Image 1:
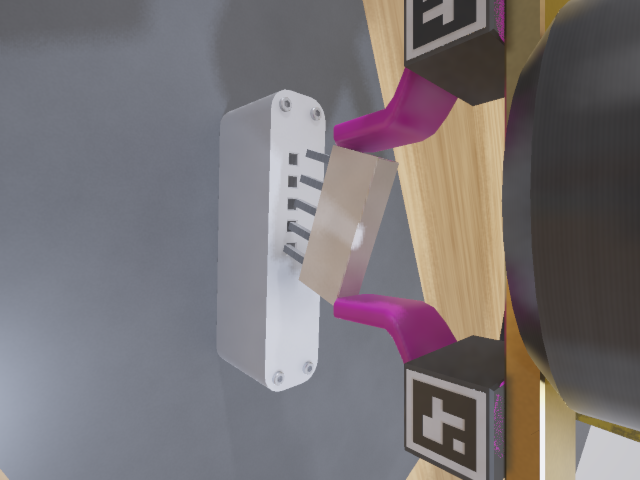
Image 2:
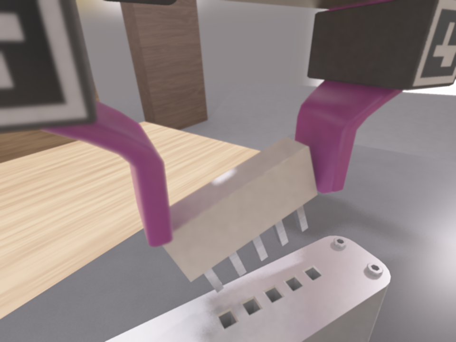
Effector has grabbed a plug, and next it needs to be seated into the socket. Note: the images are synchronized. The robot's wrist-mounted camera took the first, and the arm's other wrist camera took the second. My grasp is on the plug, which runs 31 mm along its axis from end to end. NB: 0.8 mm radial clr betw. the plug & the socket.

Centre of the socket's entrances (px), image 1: (292, 204)
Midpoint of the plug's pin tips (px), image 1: (297, 202)
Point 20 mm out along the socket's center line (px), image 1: (332, 203)
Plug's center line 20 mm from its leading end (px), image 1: (338, 222)
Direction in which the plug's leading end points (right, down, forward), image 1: [-0.63, -0.36, 0.68]
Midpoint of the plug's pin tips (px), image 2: (262, 256)
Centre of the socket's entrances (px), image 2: (273, 293)
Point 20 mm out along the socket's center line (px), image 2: (275, 245)
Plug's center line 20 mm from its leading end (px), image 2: (243, 212)
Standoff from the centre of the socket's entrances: 1.02 cm
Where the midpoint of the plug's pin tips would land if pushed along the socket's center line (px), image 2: (262, 278)
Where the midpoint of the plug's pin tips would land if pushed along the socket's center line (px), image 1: (278, 202)
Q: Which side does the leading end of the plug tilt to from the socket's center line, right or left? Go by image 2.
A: Right
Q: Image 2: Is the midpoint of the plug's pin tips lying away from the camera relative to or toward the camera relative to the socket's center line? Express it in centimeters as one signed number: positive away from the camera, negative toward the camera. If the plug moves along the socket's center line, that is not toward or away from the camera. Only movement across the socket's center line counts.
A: 0.51
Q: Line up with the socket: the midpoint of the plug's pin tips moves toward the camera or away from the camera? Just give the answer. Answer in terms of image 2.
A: Toward
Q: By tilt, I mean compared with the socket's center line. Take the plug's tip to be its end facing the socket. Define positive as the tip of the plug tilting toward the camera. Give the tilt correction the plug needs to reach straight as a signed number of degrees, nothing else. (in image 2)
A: 10
